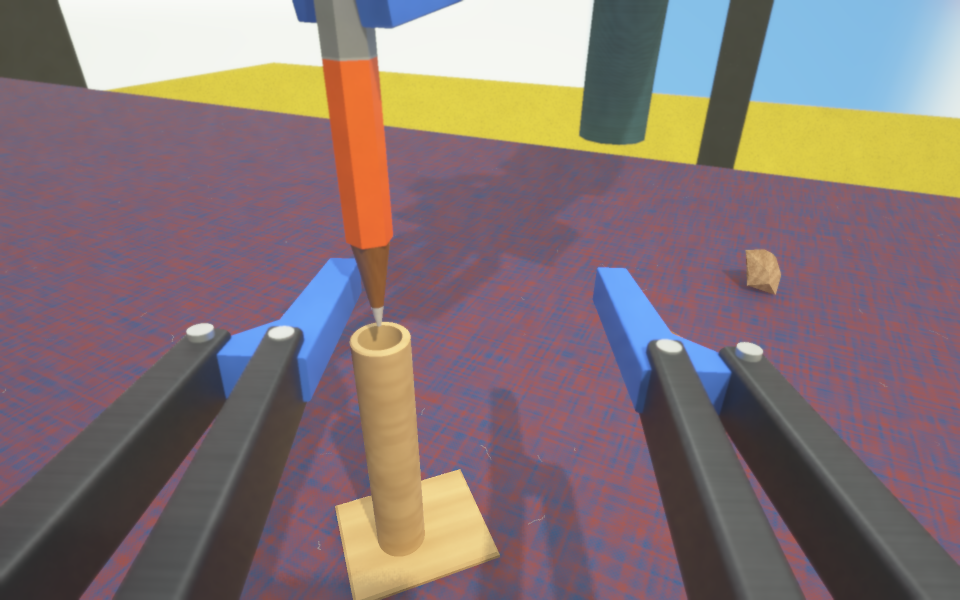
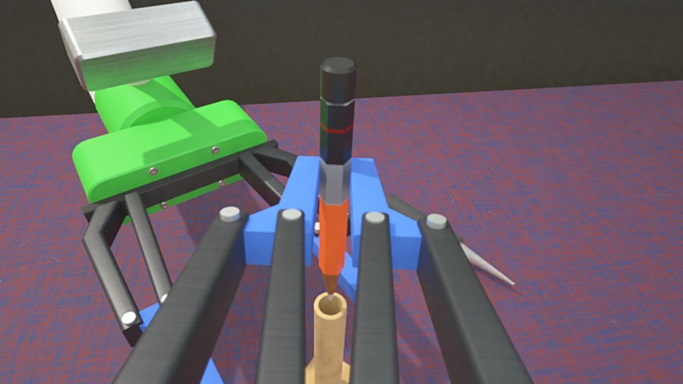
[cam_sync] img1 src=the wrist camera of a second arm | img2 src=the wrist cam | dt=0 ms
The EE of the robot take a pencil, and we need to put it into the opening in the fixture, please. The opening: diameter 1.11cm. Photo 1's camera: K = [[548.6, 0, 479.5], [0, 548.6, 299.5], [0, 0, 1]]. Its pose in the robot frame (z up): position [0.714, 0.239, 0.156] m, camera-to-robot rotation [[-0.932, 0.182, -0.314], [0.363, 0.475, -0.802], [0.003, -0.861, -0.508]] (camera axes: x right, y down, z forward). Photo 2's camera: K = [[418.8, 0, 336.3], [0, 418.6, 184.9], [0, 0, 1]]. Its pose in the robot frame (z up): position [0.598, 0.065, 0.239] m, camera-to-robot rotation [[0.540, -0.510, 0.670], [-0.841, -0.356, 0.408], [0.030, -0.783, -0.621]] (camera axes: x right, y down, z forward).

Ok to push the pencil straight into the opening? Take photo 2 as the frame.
Yes. It's lined up and straight, so guide it straight in.
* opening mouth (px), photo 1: [380, 337]
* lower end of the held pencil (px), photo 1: [379, 325]
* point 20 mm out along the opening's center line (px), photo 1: [372, 265]
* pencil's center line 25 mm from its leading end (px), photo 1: [368, 230]
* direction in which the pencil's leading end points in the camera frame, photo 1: [0.00, 0.86, 0.51]
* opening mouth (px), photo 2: [330, 304]
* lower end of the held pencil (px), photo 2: [330, 300]
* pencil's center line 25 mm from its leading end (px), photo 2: [331, 262]
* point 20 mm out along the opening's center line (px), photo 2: [331, 276]
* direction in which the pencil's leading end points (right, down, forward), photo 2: [-0.03, 0.78, 0.62]
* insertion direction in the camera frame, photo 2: [-0.03, 0.78, 0.62]
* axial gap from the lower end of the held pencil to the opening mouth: 3.6 mm
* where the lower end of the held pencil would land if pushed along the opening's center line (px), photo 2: [330, 305]
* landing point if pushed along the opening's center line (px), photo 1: [380, 337]
